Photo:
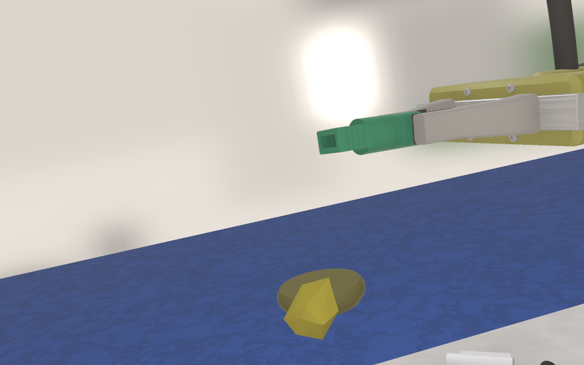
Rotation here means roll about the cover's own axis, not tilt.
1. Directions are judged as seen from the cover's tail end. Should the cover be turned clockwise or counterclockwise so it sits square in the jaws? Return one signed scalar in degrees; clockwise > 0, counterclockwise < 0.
-6
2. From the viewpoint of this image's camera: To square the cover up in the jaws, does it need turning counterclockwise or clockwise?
clockwise
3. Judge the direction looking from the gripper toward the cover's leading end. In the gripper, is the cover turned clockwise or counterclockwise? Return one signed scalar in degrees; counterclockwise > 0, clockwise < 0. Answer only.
-6
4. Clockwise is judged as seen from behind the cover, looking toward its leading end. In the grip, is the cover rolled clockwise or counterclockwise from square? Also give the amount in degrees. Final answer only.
clockwise, 6 degrees
